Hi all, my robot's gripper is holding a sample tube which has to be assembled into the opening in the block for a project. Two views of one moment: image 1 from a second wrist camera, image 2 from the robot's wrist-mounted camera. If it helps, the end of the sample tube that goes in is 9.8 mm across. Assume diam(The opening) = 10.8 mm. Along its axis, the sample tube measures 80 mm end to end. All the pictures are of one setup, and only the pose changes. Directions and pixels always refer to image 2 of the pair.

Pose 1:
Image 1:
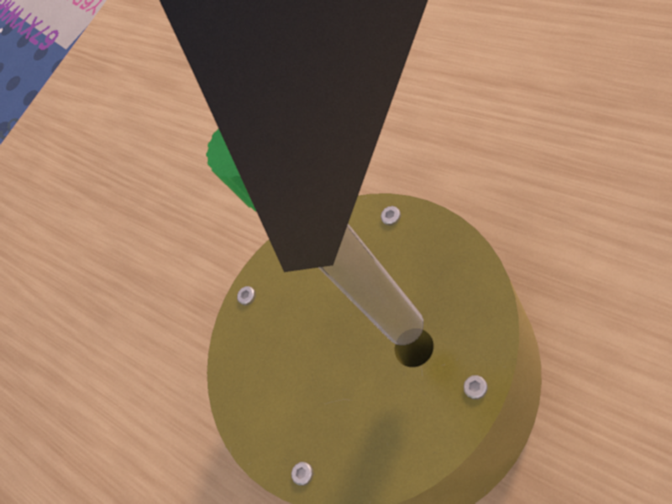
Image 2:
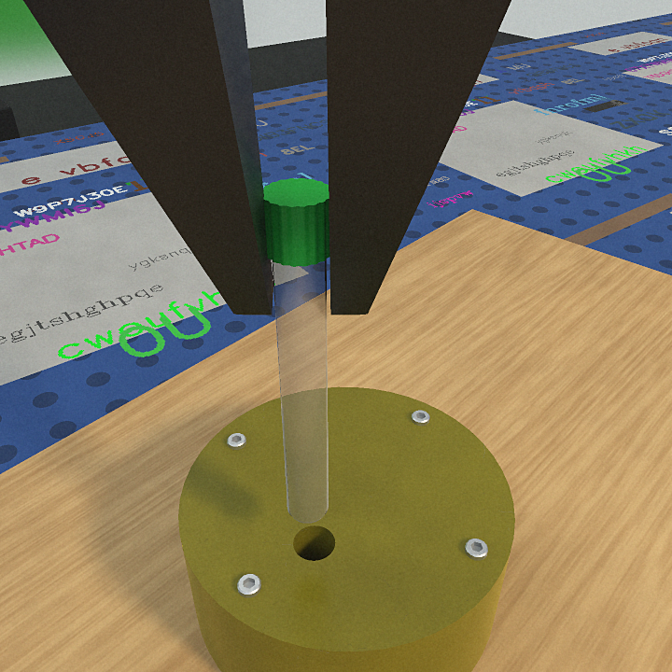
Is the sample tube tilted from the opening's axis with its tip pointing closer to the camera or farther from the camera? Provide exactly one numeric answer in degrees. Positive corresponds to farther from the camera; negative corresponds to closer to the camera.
0
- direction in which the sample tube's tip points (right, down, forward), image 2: [0.00, 0.82, 0.58]
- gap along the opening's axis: 16 mm

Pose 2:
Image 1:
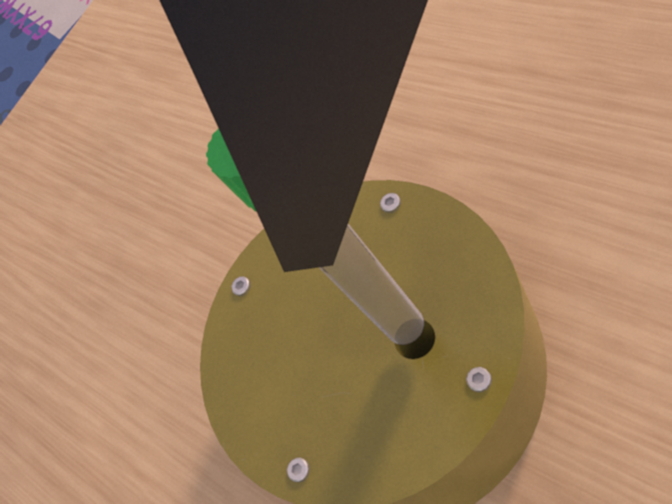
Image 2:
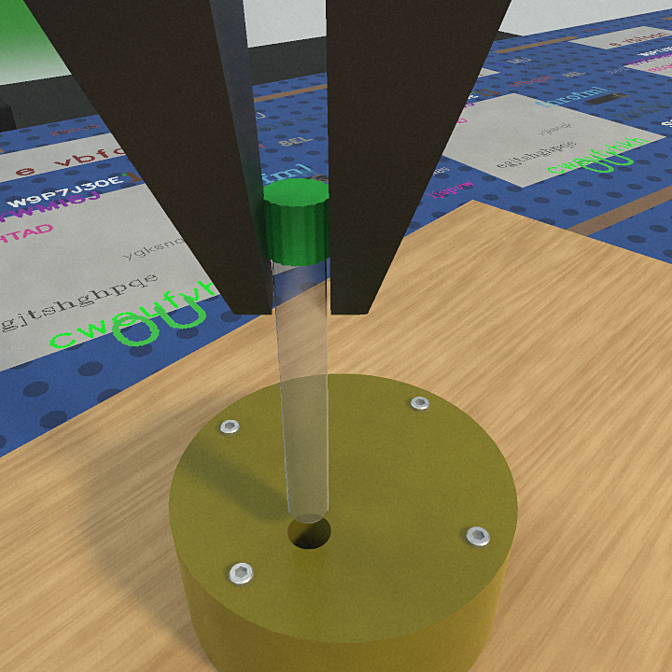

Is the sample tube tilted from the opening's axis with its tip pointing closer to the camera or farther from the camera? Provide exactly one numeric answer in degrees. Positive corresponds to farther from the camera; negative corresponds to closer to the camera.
0
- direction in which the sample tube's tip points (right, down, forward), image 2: [0.00, 0.82, 0.58]
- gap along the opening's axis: 9 mm
